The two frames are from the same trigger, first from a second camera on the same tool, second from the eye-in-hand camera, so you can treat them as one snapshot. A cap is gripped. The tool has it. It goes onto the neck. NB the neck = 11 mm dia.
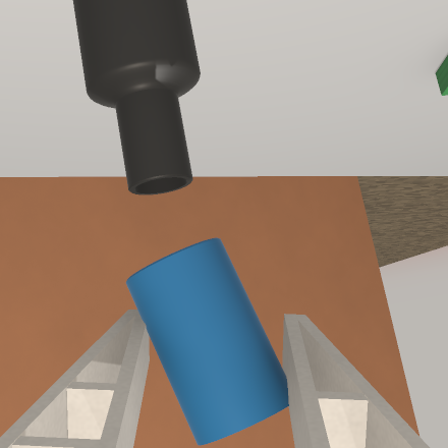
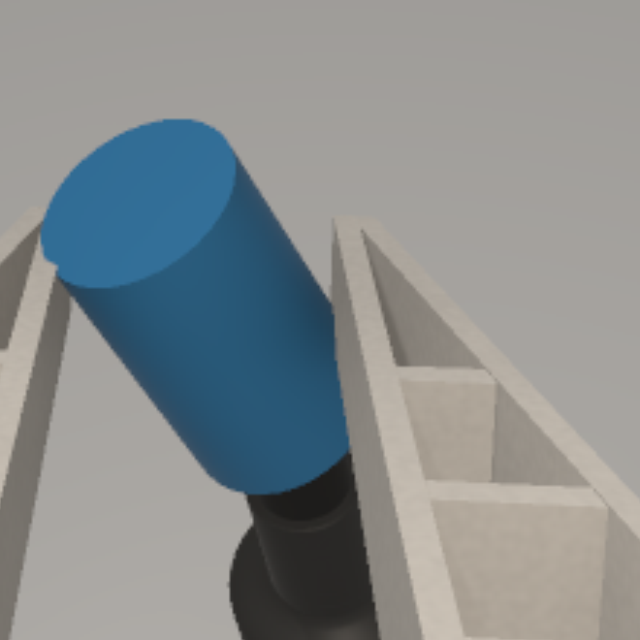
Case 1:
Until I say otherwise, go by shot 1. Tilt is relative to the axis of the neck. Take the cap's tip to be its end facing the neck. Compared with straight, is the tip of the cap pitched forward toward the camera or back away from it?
The tip is pitched forward toward the camera.

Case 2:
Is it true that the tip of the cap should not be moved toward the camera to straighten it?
Yes

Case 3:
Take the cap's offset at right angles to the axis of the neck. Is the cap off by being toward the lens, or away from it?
Toward the lens, 1.5 mm.

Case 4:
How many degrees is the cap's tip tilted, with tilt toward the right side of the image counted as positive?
-15°

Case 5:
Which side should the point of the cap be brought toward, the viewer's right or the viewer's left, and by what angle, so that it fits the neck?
The viewer's right, 15°
